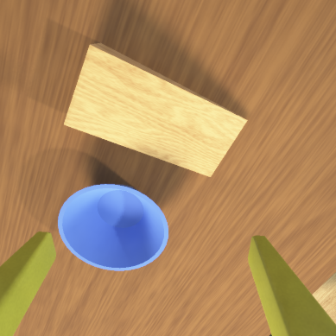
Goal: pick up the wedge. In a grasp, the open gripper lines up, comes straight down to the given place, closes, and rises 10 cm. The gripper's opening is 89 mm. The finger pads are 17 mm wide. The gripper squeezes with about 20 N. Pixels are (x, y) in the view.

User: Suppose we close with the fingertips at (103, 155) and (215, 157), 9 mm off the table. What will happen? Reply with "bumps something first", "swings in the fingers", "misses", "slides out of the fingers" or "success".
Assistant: slides out of the fingers
